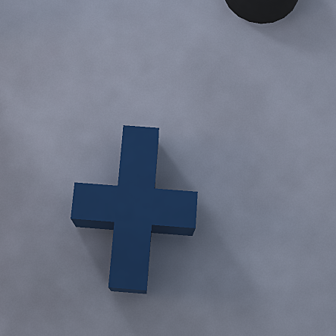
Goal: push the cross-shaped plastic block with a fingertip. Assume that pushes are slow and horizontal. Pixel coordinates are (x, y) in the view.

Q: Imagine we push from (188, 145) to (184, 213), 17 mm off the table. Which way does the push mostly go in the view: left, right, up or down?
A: down

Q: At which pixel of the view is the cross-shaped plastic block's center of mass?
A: (135, 209)

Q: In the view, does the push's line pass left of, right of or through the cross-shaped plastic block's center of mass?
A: Right of it

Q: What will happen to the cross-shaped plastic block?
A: It slides, and turns clockwise by about 20° (seen from above).
